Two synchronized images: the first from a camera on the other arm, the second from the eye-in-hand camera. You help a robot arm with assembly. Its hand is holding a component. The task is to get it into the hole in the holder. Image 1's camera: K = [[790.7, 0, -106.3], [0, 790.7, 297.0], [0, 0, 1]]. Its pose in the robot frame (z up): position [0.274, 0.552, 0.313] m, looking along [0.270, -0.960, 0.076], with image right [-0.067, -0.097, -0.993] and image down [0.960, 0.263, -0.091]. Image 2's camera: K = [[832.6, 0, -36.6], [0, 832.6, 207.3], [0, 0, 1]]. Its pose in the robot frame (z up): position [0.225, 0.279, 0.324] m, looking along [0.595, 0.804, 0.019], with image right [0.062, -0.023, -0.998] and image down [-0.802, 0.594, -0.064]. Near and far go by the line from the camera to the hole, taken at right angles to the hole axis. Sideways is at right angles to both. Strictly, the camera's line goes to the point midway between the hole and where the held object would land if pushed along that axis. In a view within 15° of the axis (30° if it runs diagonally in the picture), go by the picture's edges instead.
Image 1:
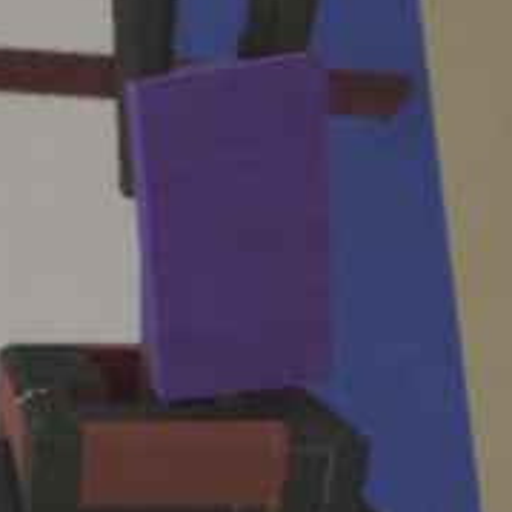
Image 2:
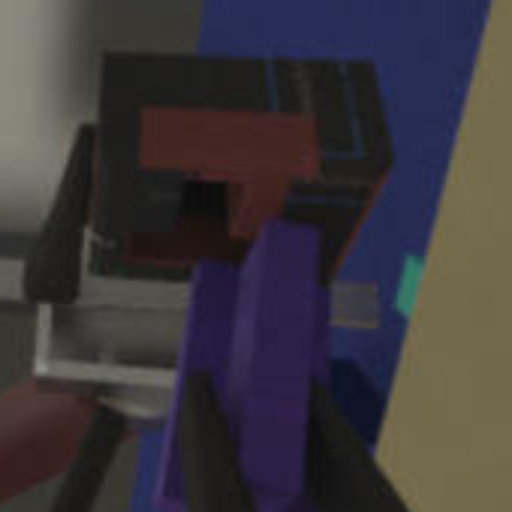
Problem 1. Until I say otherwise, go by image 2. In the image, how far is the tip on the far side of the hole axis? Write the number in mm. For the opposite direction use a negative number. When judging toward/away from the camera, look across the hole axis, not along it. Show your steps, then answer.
Image 2: tip at (272, 260), hole at (204, 226)
Image 1: tip at (219, 361), hole at (133, 373)
Let g be the gap along the axis, d the offset away from image 2's camera, and s the offset to the right in image 2
s ≈ 12.2 mm
In image 2 it looks 7.2 mm out along the axis: 0.81 g + 0.59 d - 0.03 s = 7.2
In image 1 it looks 3.6 mm out along the axis: 0.94 g - 0.29 d + 0.17 s = 3.6
Solving: g = 3.9 mm, d = 7.4 mm
Answer: 7.4

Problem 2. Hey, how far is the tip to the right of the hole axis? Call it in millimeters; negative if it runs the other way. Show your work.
Tip at (272, 260), hole at (204, 226)
Gap along the axis ≈ 3.9 mm
Pushed straight in, it lands at (270, 244)
Its miss has a component of 64.2 px right
Scale that way ≈ 5.27 px/mm
Offset = 64.2 / 5.27 = 12.2 mm
Answer: 12.2

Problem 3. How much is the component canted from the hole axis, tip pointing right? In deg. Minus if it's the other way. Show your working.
Tip at (272, 260)
30 mm back along its center line: (257, 398)
If it were straight, that would be at (287, 402)
The difference has a component of 29.7 px left
At about 6.0 px/mm, that's 29.7 / 6.0 = 5.0 mm
Its back end leans asin(5.0 / 30) = 10° that way, so its tip points right
Answer: 10

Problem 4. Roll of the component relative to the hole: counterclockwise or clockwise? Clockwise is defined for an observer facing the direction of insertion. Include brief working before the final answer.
Across its tip, its midline runs from (205, 244) to (341, 276)
Matched to the hole, that would run from (205, 247) to (342, 274)
So it's rolled about 4° clockwise
Answer: clockwise
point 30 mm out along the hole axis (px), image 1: (147, 209)
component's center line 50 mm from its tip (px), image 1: (202, 68)
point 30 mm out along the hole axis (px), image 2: (212, 363)
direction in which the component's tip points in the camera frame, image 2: [0.29, -0.78, 0.55]
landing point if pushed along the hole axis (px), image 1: (217, 382)
